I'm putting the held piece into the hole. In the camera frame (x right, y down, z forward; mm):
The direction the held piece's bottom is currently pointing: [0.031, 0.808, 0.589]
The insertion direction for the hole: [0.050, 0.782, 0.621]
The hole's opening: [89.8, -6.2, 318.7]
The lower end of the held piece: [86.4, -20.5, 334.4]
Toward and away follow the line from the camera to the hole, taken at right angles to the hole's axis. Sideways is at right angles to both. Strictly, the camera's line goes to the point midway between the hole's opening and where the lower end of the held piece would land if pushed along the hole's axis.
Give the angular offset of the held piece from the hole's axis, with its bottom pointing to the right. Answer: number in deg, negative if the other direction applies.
0
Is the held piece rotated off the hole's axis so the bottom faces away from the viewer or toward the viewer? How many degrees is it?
3° toward
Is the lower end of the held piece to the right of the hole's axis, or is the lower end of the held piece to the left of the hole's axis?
Left
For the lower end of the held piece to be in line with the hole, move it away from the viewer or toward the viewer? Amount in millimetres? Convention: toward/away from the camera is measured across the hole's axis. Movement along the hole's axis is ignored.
19.4 mm toward
